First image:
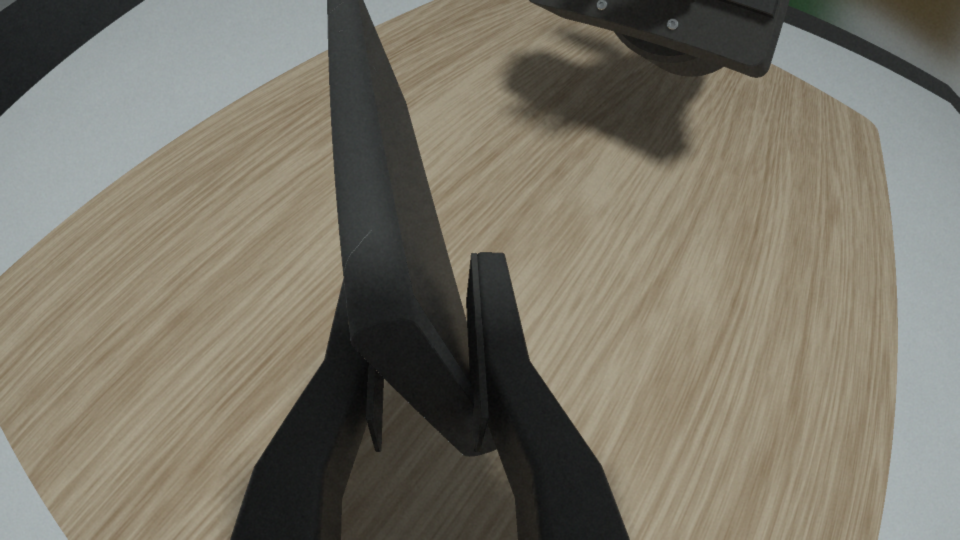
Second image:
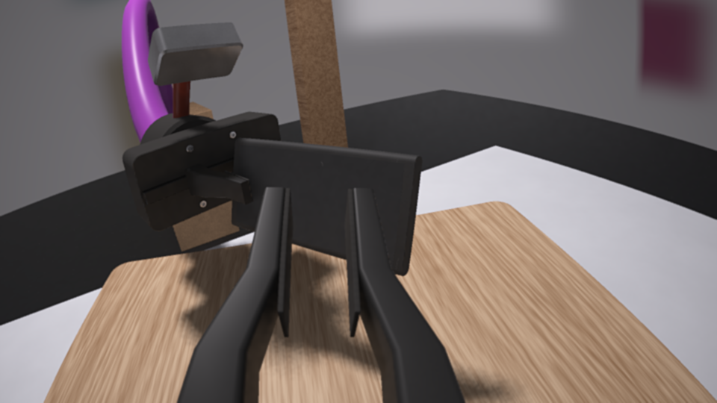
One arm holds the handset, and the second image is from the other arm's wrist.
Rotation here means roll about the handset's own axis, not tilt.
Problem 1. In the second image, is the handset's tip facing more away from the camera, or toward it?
Toward
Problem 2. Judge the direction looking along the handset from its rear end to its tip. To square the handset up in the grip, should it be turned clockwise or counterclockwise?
Clockwise
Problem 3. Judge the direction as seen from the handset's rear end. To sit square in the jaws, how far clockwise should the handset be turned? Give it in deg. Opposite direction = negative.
18.5
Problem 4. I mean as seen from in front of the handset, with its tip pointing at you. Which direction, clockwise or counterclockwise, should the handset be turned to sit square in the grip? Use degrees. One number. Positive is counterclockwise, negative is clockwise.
18.5
